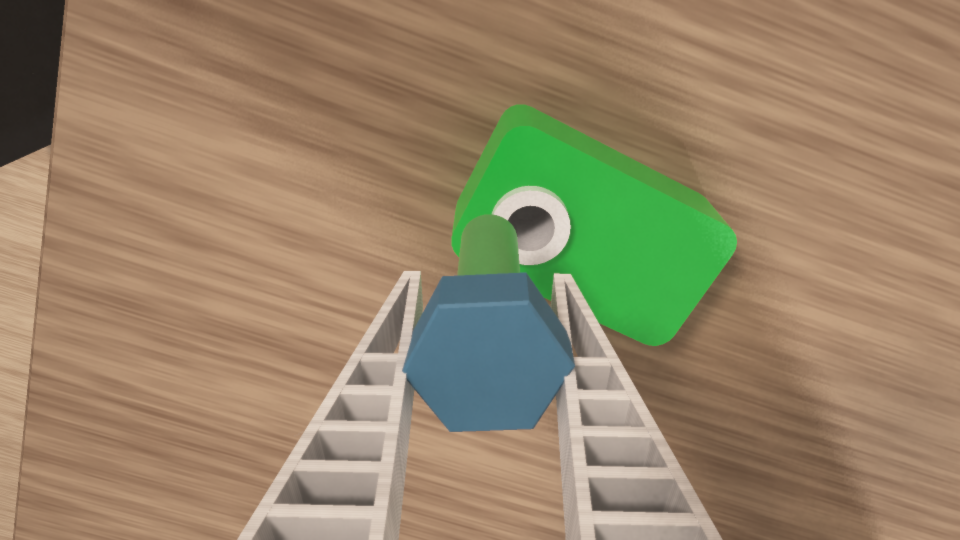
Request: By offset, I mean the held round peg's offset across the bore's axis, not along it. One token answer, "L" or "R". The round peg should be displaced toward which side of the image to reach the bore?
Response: R

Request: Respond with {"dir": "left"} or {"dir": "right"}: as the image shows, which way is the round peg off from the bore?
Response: {"dir": "left"}

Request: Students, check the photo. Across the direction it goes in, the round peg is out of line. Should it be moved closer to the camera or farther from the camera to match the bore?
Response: Farther
